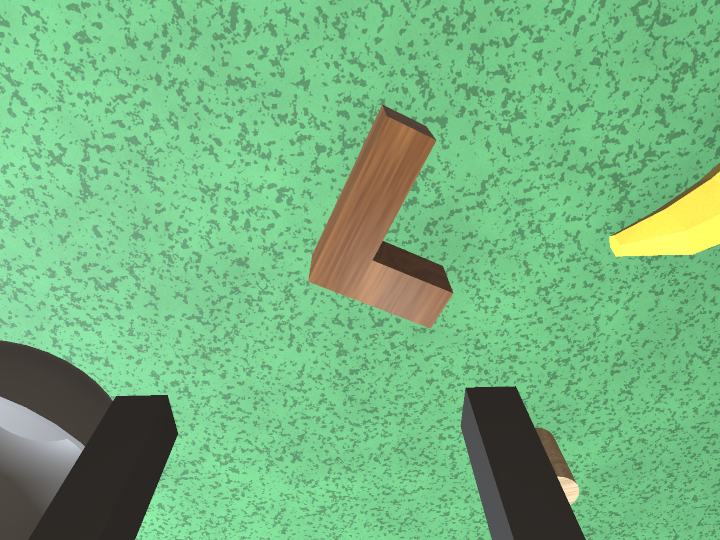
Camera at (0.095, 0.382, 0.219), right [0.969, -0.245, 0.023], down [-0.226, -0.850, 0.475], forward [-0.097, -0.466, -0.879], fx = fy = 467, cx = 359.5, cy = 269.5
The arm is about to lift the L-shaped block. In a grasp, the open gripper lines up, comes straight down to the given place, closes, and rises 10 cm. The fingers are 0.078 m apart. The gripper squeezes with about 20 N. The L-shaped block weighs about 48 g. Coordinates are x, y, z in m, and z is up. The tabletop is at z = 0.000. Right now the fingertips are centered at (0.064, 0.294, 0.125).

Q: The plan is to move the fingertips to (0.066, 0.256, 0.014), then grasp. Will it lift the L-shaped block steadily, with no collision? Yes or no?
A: No

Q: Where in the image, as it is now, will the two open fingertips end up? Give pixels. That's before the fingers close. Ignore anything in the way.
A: (279, 304) and (430, 301)

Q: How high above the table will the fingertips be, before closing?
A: 0.014 m

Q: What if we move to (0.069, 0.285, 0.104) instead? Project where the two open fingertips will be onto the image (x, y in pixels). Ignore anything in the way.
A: (222, 382) and (467, 376)
